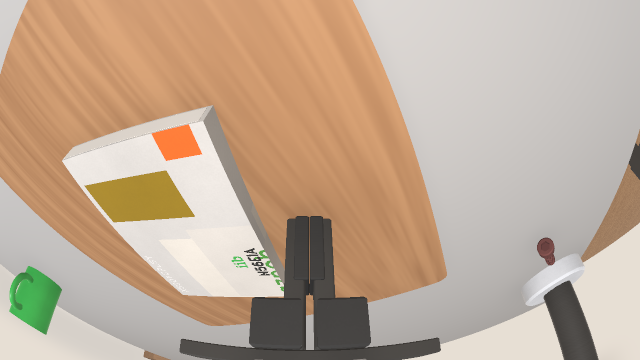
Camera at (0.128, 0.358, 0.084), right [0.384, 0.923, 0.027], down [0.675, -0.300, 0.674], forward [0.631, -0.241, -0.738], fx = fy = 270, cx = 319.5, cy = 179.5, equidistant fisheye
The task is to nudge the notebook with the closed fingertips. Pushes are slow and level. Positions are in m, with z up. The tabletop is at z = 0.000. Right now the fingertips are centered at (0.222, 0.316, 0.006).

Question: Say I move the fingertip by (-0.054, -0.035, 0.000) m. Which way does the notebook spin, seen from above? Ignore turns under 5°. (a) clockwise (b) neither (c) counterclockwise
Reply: c
